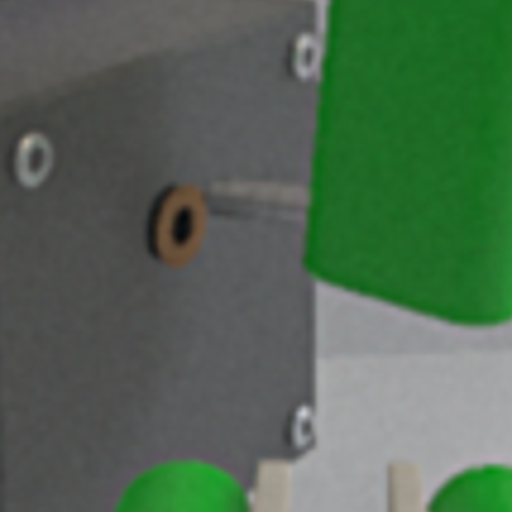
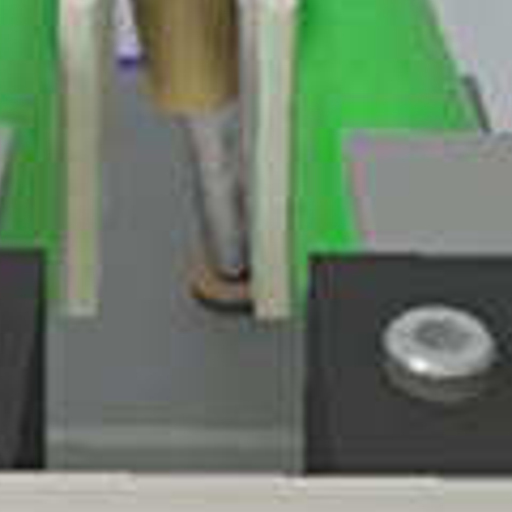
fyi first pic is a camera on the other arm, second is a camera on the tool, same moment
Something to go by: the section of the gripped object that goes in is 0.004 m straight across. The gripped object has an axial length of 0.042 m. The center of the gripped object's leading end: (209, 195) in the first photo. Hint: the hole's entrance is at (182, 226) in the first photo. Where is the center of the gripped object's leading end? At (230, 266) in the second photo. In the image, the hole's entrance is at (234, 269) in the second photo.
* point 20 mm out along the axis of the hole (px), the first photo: (351, 261)
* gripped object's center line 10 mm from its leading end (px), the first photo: (301, 205)
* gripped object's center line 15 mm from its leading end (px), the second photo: (204, 115)
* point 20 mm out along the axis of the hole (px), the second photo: (238, 67)
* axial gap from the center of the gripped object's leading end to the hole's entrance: 3.0 mm
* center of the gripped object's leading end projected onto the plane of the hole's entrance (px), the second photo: (229, 296)
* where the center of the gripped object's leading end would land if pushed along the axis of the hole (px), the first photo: (185, 190)

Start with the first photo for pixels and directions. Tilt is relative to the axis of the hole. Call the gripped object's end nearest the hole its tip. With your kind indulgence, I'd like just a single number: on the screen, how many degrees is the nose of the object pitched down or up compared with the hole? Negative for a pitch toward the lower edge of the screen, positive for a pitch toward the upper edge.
-4°

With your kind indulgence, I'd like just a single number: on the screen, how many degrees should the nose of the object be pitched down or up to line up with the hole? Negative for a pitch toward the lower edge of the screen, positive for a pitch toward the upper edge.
+4°

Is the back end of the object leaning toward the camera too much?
No

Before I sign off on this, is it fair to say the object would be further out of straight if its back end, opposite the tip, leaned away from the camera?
Yes

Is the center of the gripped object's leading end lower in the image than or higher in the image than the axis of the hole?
higher

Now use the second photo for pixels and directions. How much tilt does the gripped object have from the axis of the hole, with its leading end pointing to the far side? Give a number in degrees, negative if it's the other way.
1
